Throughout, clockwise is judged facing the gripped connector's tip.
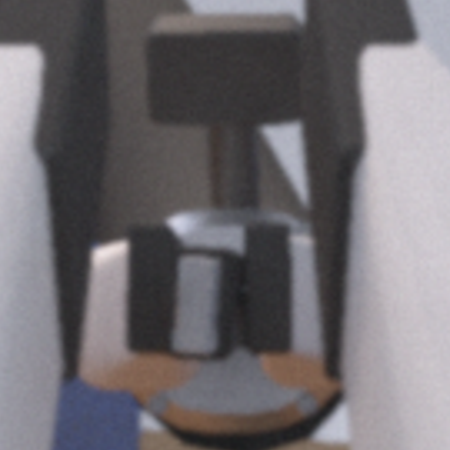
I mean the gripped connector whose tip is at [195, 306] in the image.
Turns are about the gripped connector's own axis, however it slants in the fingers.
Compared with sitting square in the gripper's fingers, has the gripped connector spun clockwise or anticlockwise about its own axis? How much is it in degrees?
5 deg clockwise
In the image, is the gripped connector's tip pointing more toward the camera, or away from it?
Toward
